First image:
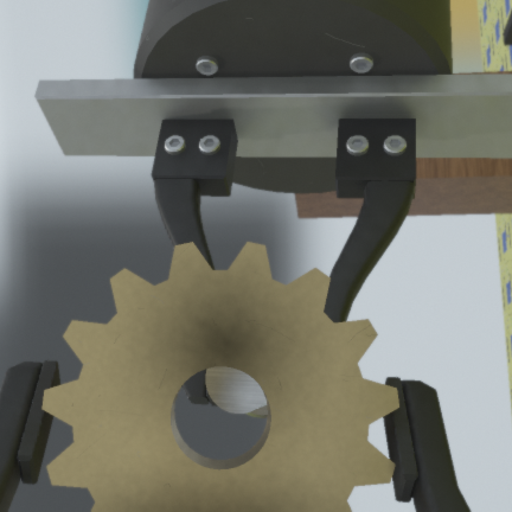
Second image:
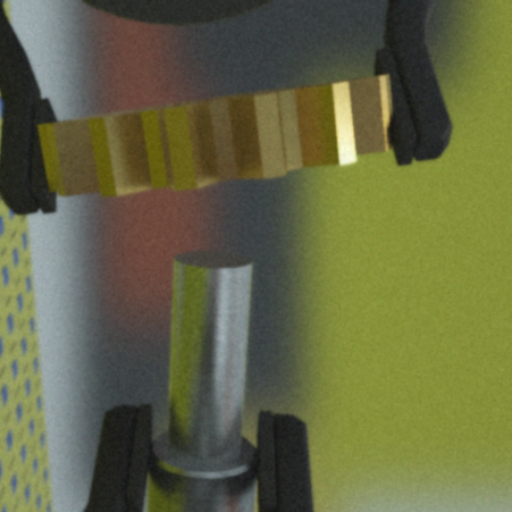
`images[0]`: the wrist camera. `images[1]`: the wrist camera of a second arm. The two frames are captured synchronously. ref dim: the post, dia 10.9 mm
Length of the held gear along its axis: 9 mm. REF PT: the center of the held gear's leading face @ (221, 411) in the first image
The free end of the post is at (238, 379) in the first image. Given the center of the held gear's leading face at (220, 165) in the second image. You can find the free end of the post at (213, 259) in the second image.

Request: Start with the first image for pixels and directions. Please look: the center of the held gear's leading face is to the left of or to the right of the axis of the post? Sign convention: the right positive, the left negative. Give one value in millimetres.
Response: -0.5
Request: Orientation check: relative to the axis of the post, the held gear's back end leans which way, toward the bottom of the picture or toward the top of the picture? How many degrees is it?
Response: down, 1°
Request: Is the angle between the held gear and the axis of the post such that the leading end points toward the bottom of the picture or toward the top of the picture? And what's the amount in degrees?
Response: up, 1°
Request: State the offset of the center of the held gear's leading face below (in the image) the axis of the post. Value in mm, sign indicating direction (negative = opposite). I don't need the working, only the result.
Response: +4.3
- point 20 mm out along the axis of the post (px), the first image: (214, 382)
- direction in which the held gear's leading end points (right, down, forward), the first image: [0.00, 0.14, 0.99]
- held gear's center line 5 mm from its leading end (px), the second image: (215, 129)
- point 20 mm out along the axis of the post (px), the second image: (220, 112)
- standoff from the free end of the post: 12.6 mm
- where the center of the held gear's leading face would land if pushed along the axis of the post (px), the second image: (215, 252)
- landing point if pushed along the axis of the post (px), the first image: (235, 406)
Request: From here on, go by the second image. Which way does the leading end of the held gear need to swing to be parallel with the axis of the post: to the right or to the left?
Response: left
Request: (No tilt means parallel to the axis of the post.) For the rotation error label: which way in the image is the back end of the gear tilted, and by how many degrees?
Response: Left, 10°
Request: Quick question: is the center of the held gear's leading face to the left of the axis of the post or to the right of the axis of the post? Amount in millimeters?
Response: right, 0.3 mm
